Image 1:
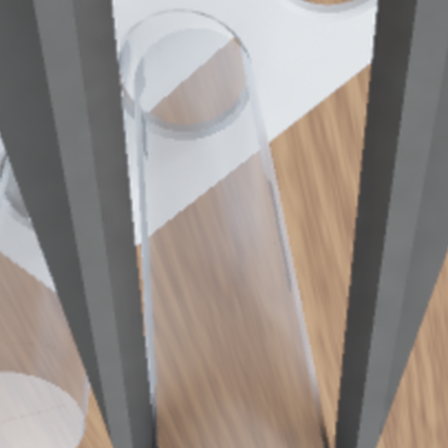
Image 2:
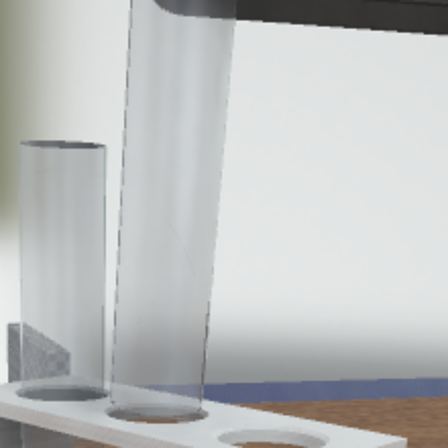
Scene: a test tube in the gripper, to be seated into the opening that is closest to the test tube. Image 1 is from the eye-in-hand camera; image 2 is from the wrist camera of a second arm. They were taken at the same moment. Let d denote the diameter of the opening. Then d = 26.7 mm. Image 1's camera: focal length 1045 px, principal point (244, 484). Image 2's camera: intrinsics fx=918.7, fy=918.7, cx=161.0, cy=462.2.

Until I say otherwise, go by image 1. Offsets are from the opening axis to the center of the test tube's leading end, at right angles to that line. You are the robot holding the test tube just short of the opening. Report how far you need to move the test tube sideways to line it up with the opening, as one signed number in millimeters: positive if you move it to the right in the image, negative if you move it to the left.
-2.5 mm

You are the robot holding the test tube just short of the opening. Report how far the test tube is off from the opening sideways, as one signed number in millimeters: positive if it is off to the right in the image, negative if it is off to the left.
+2.5 mm

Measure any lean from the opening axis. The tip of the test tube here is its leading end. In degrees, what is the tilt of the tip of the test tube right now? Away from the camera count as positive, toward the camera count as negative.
+3°

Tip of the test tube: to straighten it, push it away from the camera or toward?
Toward

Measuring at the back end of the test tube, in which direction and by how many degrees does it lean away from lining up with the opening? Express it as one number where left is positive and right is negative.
-5°
